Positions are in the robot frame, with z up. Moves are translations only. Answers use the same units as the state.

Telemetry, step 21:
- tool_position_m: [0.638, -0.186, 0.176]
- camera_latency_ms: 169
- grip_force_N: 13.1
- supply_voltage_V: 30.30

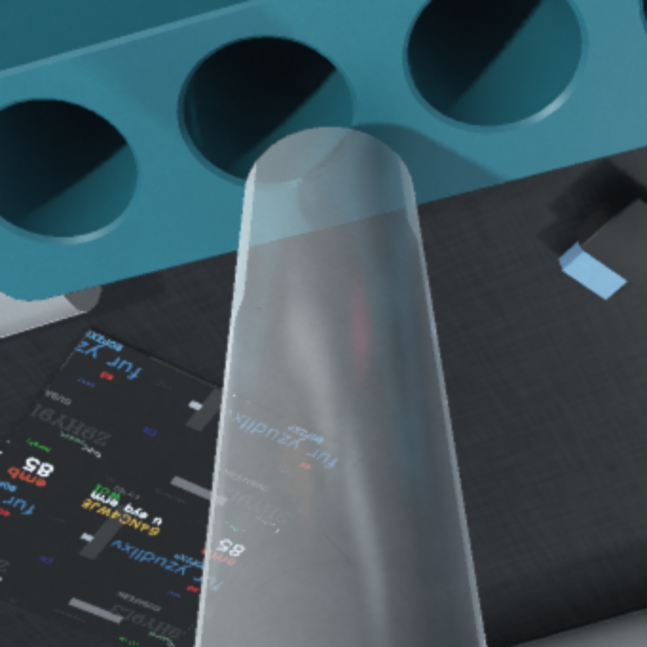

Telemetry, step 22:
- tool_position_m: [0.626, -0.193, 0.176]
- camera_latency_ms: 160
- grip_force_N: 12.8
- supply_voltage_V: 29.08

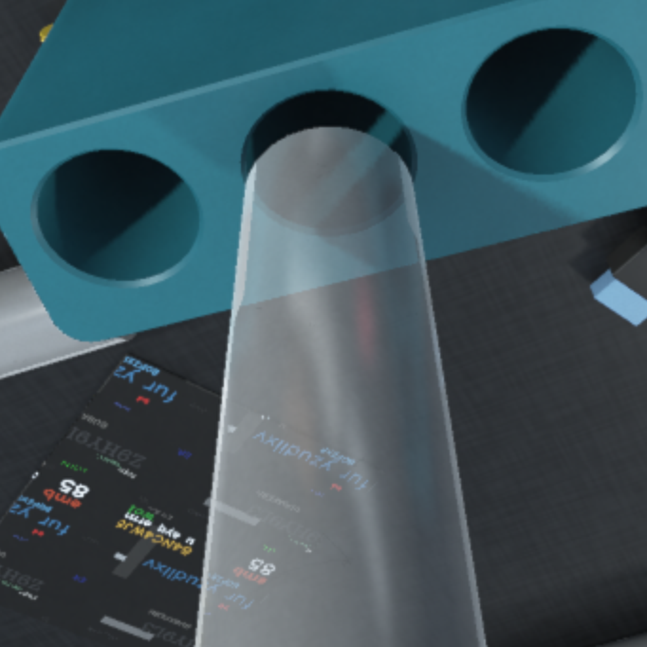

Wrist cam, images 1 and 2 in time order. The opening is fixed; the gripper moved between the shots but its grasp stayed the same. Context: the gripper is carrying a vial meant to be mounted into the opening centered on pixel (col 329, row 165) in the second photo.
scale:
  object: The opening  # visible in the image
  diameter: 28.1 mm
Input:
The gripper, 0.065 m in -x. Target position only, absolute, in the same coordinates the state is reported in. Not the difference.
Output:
[0.561, -0.193, 0.176]
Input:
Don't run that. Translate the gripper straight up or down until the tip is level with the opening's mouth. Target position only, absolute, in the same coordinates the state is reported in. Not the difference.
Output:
[0.626, -0.193, 0.168]
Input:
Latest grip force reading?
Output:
12.8 N
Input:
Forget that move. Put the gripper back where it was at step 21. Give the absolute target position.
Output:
[0.638, -0.186, 0.176]
